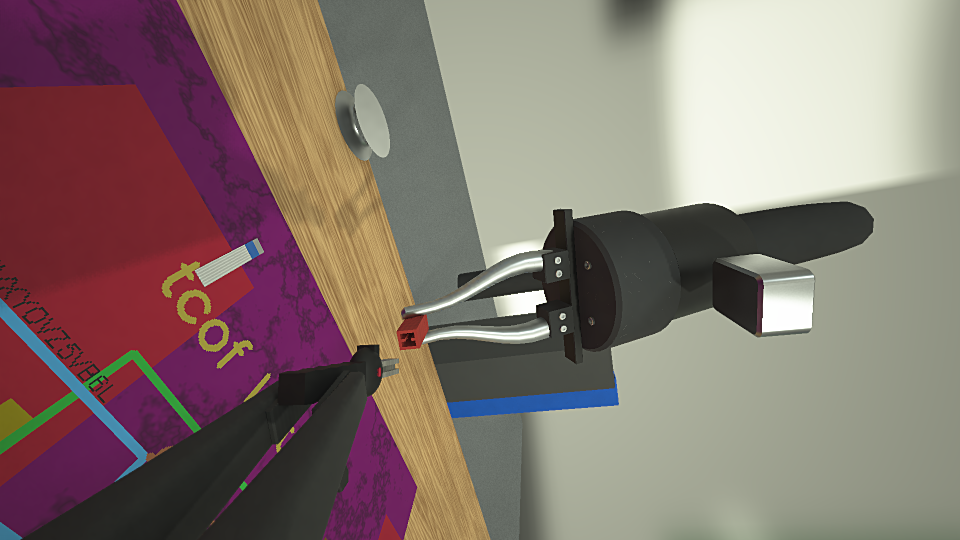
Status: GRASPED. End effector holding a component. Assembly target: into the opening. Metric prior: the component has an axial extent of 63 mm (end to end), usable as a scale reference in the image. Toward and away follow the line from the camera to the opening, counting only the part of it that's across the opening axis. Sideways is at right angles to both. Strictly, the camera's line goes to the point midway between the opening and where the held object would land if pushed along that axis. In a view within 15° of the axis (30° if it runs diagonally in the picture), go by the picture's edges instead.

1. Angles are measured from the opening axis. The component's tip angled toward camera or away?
away
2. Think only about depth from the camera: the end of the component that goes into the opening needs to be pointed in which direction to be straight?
Toward the camera
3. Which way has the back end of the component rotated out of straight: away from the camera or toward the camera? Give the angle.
Toward the camera, 15.1°
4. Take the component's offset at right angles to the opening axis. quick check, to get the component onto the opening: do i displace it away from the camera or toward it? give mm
toward the camera, 1.7 mm
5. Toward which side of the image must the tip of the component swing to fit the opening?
Left
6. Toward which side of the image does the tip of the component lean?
Right
